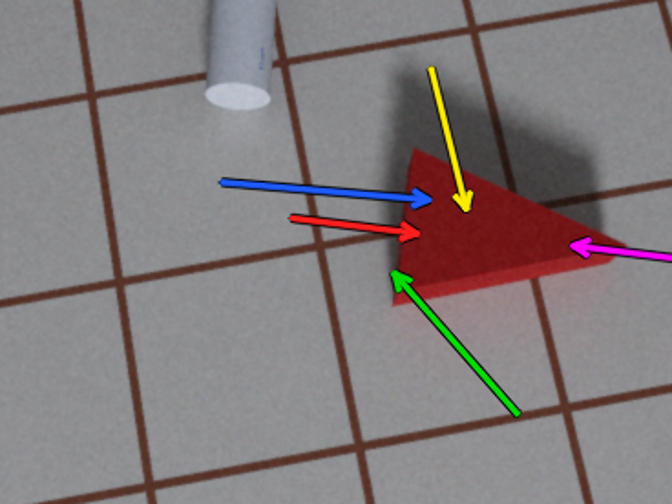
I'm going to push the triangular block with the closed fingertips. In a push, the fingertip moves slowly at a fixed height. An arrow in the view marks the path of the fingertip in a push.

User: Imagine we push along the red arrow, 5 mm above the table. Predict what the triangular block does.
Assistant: It slides along with almost no turn.
